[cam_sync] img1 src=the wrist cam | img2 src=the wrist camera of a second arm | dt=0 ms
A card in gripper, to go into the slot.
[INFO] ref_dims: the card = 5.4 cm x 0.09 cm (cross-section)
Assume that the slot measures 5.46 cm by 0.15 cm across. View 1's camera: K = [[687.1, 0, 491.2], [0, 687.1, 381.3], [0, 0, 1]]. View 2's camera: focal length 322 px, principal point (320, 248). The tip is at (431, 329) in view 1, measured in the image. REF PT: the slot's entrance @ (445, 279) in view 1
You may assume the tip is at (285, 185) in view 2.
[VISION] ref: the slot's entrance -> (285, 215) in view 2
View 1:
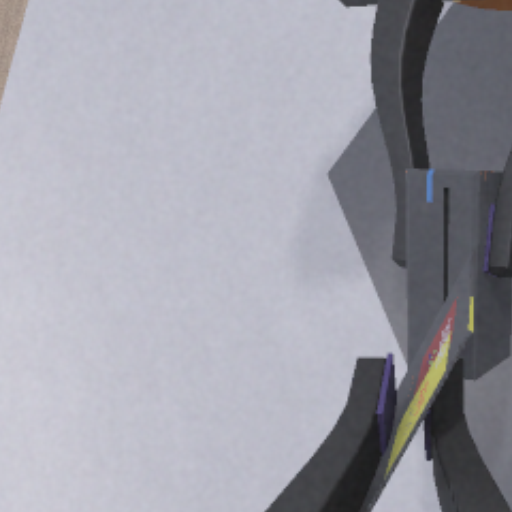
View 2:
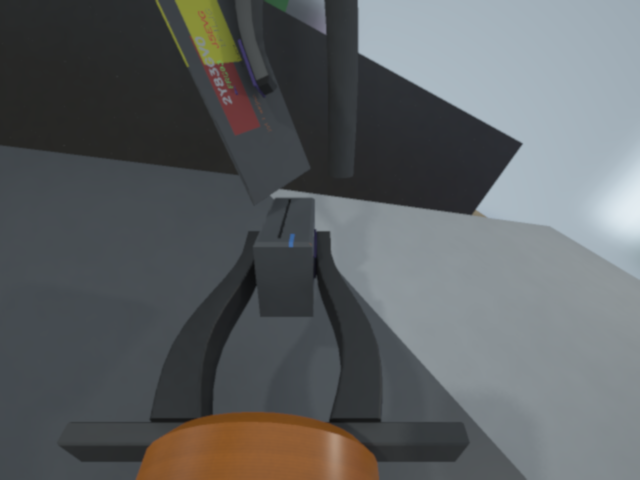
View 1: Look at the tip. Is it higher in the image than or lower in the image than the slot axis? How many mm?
lower, 12.8 mm
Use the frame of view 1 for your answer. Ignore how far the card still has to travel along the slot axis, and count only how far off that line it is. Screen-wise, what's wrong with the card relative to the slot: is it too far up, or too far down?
It's too far down on the screen.
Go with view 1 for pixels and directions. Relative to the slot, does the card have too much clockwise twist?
Yes.
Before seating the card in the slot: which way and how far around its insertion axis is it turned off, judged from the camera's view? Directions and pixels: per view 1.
clockwise 28°
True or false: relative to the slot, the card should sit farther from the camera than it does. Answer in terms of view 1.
False
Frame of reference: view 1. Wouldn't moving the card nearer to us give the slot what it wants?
Yes
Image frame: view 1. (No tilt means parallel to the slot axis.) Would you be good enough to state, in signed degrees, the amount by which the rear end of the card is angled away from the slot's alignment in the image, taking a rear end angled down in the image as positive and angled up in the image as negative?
+11°
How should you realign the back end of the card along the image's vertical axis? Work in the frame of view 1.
Tilt it up
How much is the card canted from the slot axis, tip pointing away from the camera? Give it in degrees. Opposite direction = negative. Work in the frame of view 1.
+18
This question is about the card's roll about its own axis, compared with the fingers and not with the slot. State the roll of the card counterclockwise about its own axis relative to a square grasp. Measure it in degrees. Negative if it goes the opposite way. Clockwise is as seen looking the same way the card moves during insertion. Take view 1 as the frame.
-28
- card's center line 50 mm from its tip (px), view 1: (417, 387)
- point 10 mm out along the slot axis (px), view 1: (432, 283)
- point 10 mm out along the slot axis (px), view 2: (284, 196)
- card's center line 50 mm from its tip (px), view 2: (242, 84)
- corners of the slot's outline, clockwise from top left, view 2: (288, 199), (291, 199), (280, 237), (277, 237)
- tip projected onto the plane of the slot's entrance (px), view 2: (286, 206)
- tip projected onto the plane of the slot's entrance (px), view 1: (447, 322)
